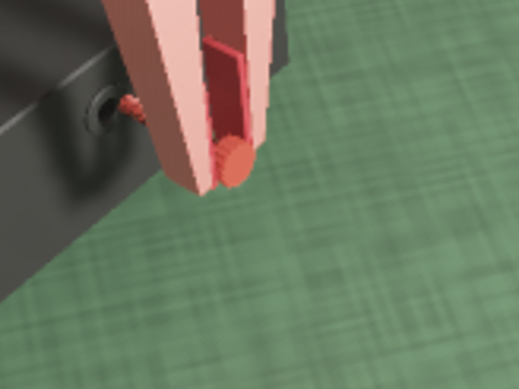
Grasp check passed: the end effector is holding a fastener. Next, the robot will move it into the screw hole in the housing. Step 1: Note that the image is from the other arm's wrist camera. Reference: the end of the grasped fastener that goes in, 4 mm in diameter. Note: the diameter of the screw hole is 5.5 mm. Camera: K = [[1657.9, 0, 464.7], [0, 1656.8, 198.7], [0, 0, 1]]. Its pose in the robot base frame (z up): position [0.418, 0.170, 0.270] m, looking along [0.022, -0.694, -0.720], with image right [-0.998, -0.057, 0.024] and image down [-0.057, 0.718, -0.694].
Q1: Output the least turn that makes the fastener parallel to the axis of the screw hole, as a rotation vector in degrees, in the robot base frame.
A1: [-1, -2, 1]

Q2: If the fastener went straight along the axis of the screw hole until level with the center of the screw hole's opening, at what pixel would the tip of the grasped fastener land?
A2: [106, 93]

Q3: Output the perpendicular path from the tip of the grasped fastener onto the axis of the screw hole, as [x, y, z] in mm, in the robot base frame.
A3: [0.1, 0.2, -4.9]

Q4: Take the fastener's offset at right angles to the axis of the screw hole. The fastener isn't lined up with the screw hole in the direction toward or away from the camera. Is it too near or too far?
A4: Too near

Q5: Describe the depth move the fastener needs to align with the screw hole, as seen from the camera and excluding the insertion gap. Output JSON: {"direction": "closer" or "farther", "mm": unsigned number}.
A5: {"direction": "farther", "mm": 4}

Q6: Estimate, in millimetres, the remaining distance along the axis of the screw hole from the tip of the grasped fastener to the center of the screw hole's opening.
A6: 5 mm

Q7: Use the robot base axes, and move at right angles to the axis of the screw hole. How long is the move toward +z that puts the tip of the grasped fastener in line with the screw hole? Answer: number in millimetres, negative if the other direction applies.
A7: -5

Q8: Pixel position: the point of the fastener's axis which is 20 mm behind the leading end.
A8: [198, 143]

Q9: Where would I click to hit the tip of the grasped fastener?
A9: [125, 103]

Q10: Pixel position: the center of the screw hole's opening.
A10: [108, 111]

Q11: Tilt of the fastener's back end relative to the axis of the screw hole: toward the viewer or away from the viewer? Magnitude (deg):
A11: 2° toward

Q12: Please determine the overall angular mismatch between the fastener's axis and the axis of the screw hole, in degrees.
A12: 2
